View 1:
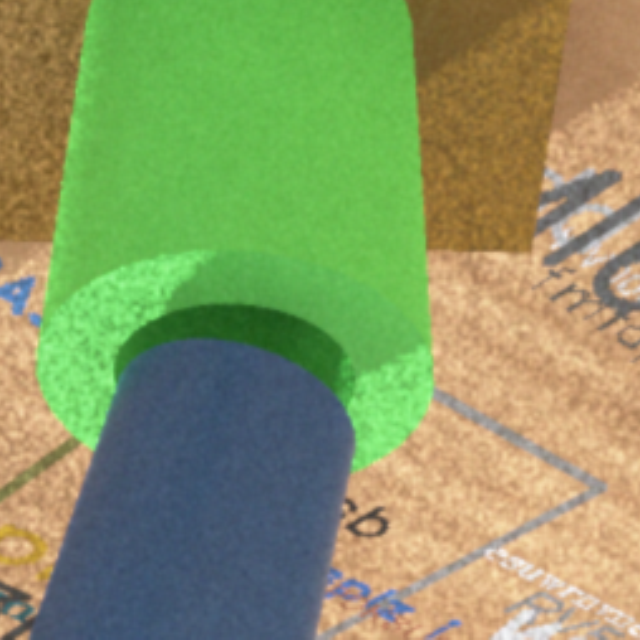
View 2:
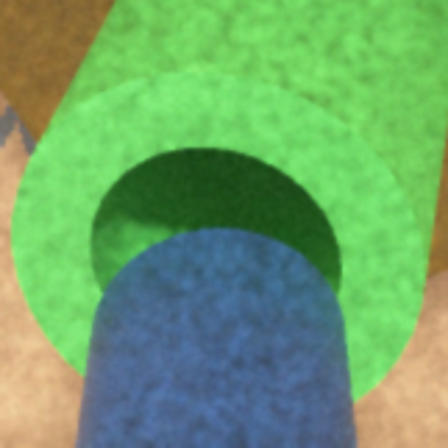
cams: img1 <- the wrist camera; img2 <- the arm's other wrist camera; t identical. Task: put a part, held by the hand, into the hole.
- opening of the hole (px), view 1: [233, 380]
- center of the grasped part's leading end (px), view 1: [234, 421]
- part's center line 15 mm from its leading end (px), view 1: [180, 615]
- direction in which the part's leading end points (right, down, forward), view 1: [0.25, -0.63, 0.74]
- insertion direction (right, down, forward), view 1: [0.07, -0.67, 0.74]
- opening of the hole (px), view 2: [214, 260]
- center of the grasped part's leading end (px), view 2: [218, 344]
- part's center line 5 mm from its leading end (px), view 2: [217, 388]
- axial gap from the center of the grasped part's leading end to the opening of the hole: 5.5 mm
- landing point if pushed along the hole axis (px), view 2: [233, 294]
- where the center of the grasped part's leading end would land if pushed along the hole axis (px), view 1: [236, 355]

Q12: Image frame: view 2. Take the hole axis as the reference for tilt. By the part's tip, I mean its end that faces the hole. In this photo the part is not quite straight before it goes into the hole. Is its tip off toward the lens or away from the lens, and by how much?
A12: Away from the lens, 6°

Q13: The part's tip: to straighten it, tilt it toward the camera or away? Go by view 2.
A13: Toward, by 6°.

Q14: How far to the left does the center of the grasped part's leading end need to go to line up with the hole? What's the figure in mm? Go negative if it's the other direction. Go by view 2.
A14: 1.9

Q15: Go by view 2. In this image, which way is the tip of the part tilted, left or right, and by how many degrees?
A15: Left, 9 degrees

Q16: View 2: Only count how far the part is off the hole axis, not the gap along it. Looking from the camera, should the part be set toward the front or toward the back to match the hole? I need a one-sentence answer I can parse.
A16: It should be set toward the front.

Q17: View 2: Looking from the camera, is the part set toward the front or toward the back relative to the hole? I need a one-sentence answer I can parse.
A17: It is set toward the back.
